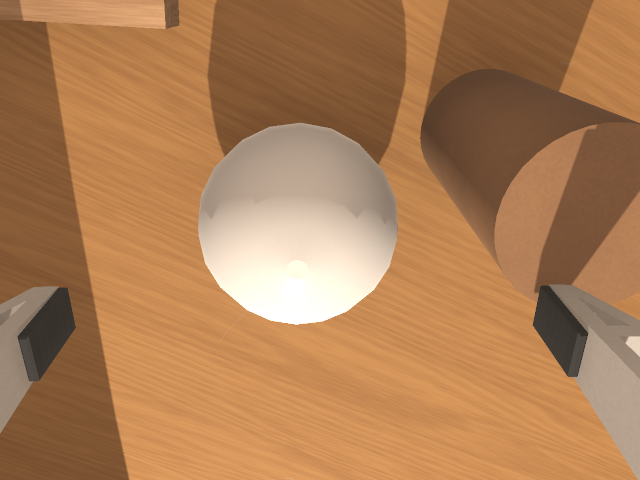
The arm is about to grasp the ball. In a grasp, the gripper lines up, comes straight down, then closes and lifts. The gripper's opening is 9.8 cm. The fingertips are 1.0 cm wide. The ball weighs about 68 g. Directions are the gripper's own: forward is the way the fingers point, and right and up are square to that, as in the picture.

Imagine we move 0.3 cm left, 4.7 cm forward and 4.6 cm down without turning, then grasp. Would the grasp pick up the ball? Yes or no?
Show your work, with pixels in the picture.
Open fingertips: [146, 352] and [448, 350]
Their height above the table: 3.8 cm
Way in: clear.
Between the pads: nothing. They close 0.7 cm to the side of it.
Answer: No
